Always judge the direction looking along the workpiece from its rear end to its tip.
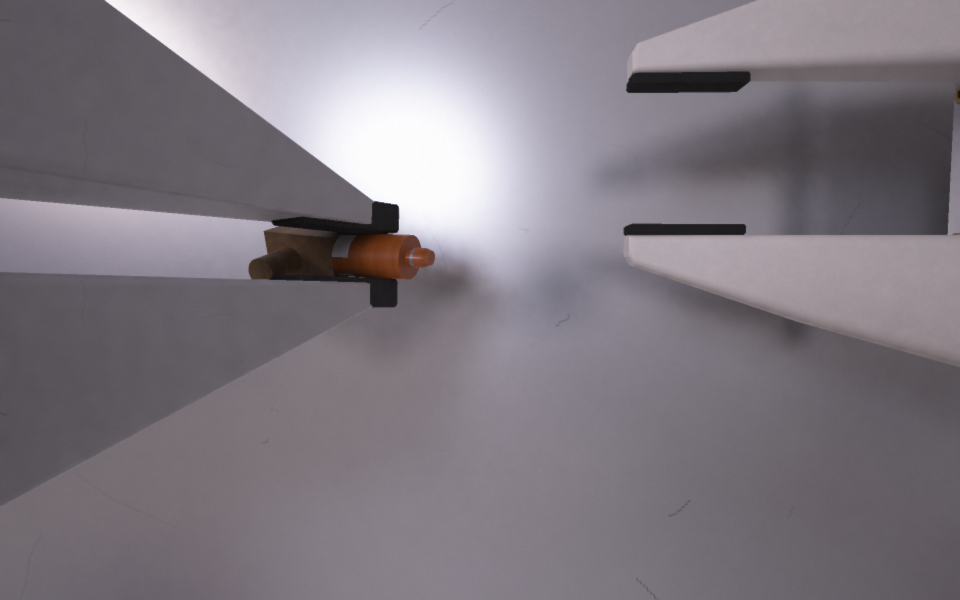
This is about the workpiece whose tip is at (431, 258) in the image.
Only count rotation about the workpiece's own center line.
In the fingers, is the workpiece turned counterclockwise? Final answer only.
no

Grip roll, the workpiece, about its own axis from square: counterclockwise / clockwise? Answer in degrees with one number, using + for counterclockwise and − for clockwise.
-18
